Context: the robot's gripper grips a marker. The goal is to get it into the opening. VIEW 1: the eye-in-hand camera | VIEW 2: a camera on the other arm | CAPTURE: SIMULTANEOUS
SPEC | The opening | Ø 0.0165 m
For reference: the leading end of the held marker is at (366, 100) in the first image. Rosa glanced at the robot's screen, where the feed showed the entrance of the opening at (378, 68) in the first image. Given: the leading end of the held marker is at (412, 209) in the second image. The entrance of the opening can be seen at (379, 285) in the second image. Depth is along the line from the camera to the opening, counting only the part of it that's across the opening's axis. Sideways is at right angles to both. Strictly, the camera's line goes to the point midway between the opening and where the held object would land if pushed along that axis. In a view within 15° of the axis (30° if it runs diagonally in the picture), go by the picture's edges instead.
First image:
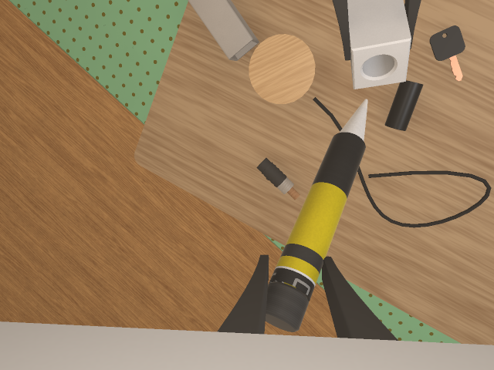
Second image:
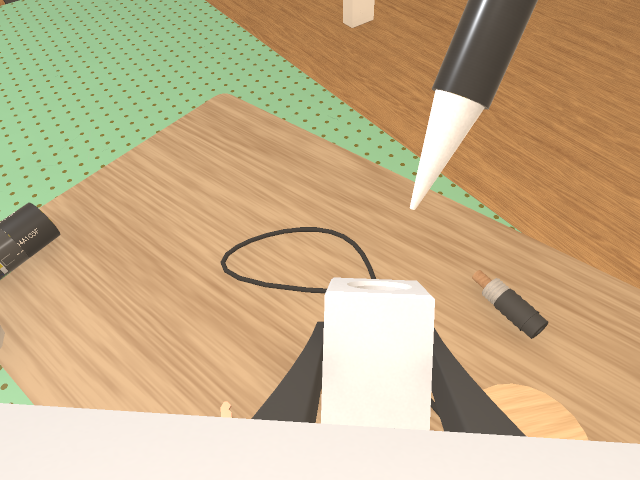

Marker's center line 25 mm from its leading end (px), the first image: (352, 134)
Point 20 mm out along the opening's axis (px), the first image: (382, 96)
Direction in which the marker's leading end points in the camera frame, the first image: [0.42, -0.77, 0.48]
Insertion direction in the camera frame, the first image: [0.05, -0.89, 0.44]
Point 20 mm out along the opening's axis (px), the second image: (381, 217)
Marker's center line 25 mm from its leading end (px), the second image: (448, 124)
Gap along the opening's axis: 22.6 mm
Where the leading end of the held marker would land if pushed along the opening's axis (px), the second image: (409, 287)
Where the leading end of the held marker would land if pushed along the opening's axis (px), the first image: (362, 67)

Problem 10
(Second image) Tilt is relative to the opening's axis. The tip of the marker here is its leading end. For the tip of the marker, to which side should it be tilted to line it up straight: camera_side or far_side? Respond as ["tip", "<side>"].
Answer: ["tip", "camera_side"]

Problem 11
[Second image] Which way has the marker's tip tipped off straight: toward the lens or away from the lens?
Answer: Away from the lens, by 10°.

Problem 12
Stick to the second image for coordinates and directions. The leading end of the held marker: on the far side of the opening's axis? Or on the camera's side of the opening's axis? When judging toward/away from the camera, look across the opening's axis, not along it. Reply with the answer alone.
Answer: Camera's side

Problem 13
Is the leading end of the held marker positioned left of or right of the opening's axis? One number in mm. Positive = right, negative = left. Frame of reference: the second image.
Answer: 8.6

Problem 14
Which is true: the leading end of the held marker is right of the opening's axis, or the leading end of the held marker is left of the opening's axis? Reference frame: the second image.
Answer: Right
